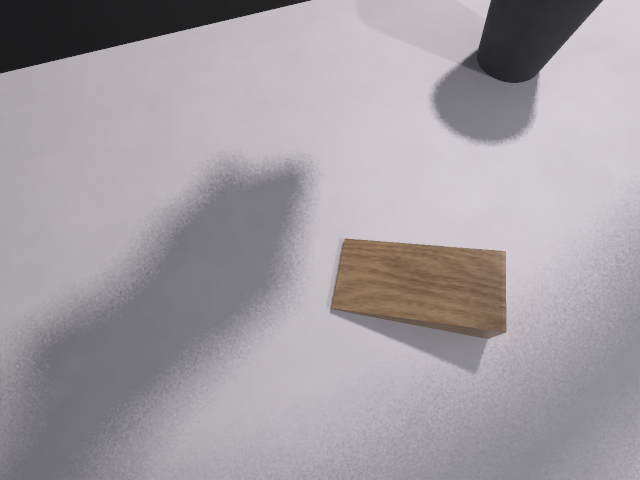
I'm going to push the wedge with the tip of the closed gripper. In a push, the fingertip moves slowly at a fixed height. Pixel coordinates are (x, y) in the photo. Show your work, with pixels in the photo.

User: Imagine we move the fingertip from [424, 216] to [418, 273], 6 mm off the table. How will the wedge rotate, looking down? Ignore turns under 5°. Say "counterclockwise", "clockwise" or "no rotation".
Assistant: Center of mass: [435, 286]
Looking along the push, its line passes 10 mm right of the center of mass.
Pushing on the right turns it counterclockwise.
Answer: counterclockwise
